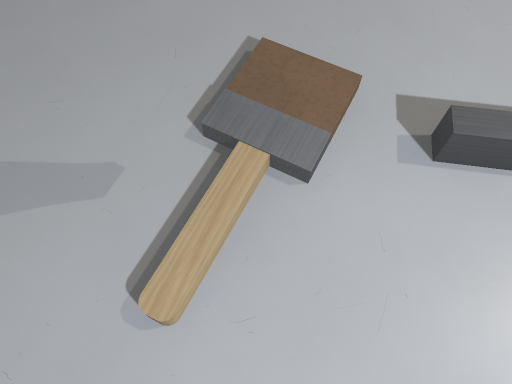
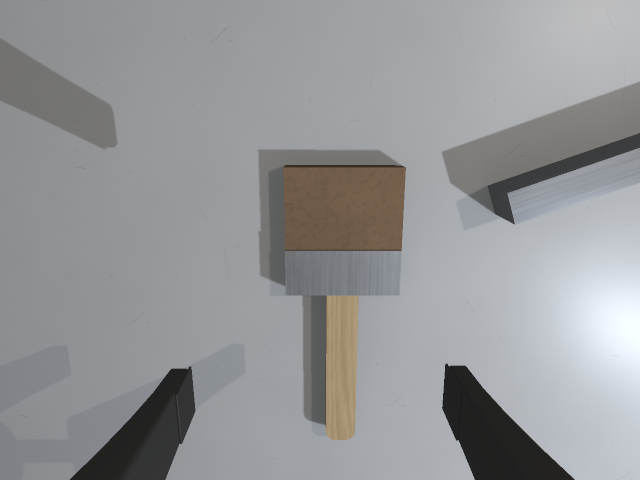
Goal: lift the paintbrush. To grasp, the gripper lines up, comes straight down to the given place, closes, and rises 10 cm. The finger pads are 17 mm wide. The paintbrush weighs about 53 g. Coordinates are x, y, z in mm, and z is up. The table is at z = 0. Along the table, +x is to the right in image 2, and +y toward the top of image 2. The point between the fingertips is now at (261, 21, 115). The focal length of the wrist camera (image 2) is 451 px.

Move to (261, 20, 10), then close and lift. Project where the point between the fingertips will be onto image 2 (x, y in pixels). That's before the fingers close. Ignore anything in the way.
(317, 282)

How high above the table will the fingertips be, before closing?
10 mm

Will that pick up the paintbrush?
No.

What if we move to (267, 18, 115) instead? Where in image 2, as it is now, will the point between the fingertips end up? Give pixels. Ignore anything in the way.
(336, 394)

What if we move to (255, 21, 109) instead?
(300, 377)

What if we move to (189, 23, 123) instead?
(93, 396)

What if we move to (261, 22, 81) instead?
(318, 338)

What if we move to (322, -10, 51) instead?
(441, 367)
